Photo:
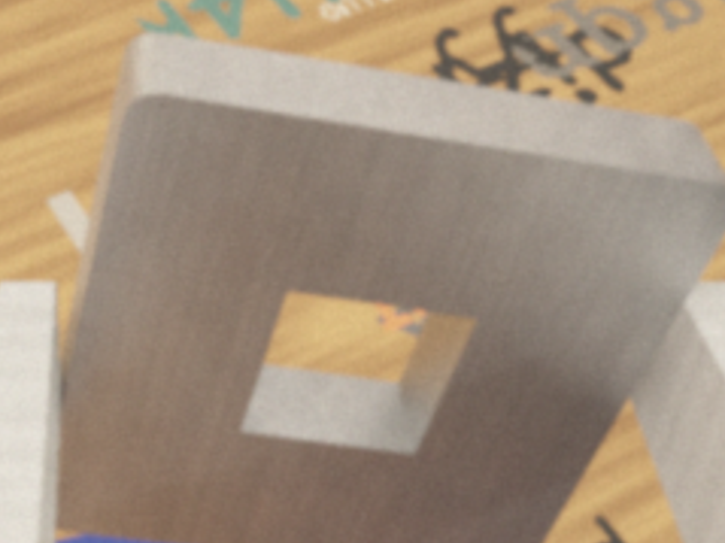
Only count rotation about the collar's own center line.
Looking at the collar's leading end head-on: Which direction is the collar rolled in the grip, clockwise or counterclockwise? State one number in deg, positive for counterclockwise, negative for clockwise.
+10.4
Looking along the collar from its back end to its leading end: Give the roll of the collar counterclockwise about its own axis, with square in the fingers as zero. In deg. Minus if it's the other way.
-10.4
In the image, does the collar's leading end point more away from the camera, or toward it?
away
